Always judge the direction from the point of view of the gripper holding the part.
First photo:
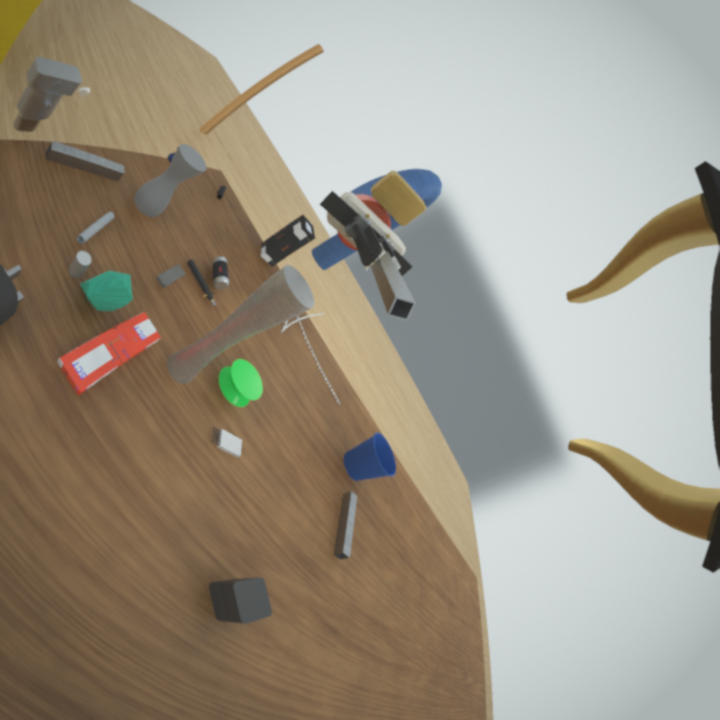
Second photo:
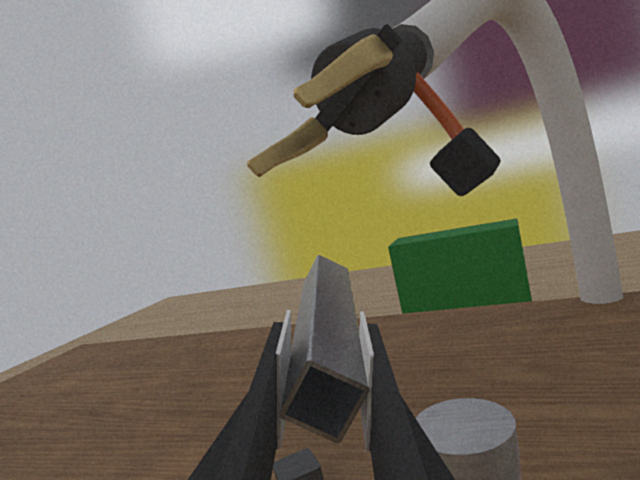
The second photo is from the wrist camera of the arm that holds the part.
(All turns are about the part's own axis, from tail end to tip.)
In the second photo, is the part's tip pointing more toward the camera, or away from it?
away
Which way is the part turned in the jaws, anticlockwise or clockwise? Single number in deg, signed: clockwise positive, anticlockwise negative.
25.5
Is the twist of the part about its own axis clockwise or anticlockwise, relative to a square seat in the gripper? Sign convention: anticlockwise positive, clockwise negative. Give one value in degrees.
-25.5
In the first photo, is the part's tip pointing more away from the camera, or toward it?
toward
